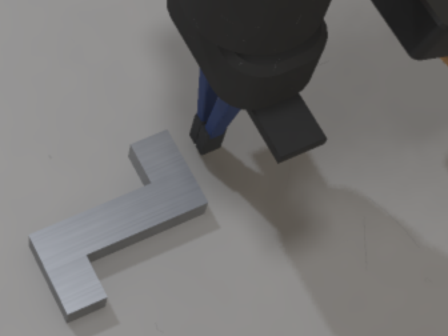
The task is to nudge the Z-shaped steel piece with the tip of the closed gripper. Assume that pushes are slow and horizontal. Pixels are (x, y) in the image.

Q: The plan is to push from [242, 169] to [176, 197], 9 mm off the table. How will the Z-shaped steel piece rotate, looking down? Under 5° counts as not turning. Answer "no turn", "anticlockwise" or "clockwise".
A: no turn
